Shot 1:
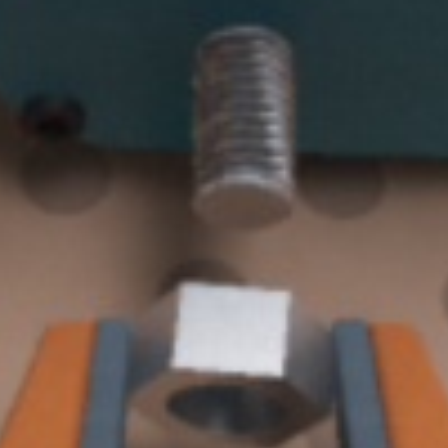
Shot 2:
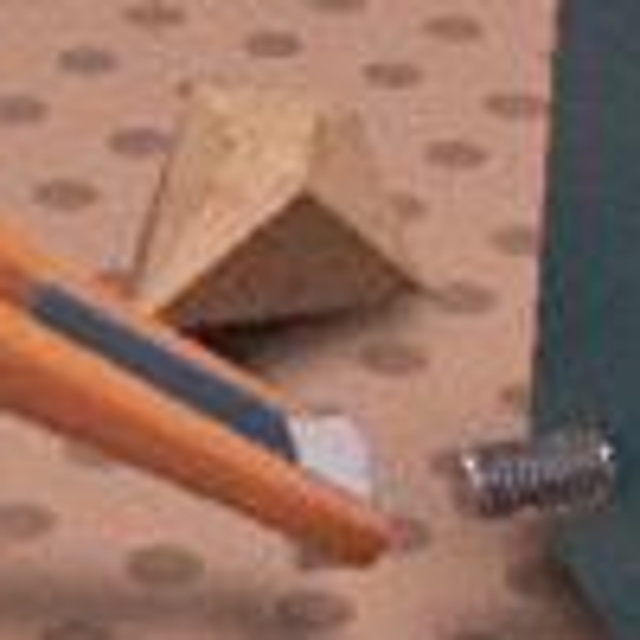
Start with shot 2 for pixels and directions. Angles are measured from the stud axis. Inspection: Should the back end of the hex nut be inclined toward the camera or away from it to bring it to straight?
The back end should be inclined 4° toward the camera.
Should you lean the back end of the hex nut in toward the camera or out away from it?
toward
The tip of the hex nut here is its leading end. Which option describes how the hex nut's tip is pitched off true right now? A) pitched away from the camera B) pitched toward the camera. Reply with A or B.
B
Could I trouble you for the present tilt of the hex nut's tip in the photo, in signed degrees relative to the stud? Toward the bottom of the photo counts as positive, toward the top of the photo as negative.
+3°
